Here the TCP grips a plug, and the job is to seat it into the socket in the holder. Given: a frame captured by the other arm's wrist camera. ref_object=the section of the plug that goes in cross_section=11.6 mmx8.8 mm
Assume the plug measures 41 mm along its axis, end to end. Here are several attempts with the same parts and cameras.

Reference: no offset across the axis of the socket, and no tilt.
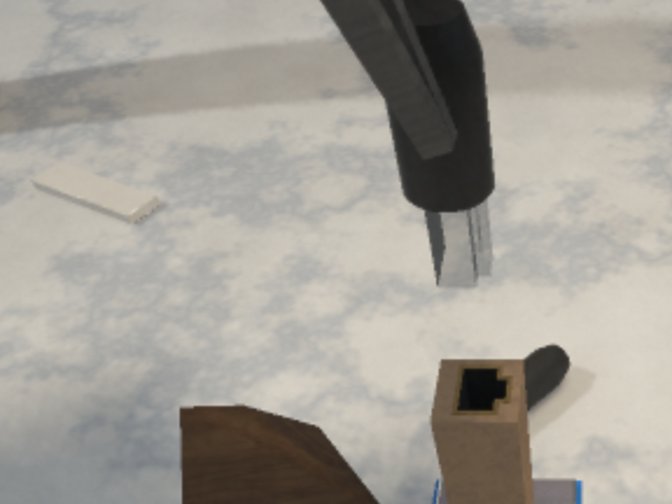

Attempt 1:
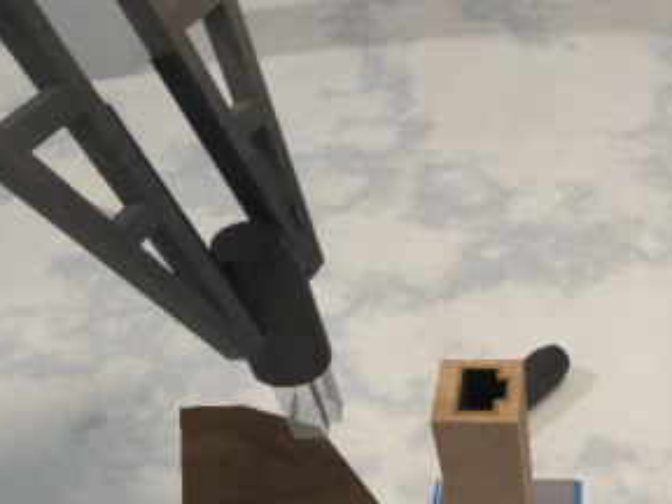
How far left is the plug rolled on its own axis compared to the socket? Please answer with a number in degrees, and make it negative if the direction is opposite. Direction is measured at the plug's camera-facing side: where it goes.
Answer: -6.8

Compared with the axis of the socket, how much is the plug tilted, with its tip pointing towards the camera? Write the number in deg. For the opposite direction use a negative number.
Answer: -2.6
